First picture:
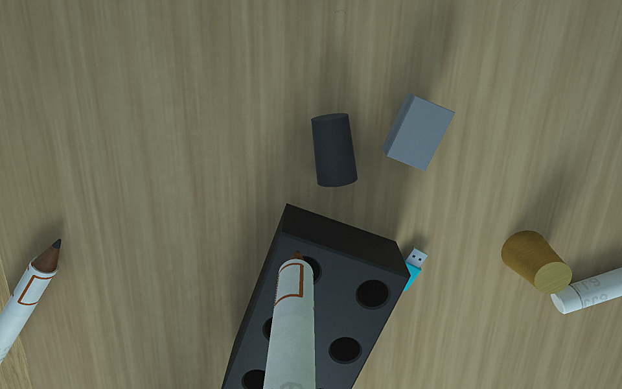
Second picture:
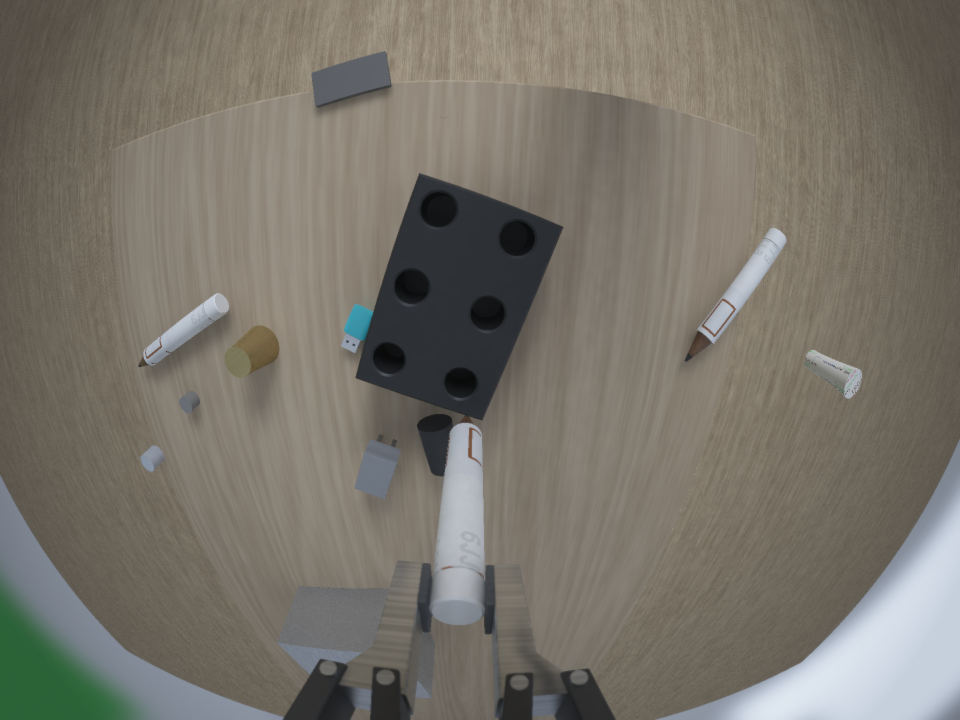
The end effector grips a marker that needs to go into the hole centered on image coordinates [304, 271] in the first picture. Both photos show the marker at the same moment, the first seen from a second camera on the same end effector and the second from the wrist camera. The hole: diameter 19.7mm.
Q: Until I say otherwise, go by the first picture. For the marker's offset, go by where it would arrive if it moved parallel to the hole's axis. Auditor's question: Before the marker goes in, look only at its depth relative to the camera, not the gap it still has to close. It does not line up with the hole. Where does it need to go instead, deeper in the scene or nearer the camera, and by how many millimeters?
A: Deeper in the scene, 17.3 mm

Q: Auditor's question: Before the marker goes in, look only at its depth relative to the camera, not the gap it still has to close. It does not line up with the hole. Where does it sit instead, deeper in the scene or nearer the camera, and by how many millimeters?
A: Nearer the camera, 17.3 mm

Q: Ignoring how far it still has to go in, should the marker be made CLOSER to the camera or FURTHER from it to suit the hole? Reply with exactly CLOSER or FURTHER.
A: FURTHER

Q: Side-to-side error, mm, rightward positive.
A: -4.8 mm

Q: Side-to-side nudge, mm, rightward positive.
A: 4.8 mm

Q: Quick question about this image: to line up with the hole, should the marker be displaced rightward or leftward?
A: It should be displaced rightward.
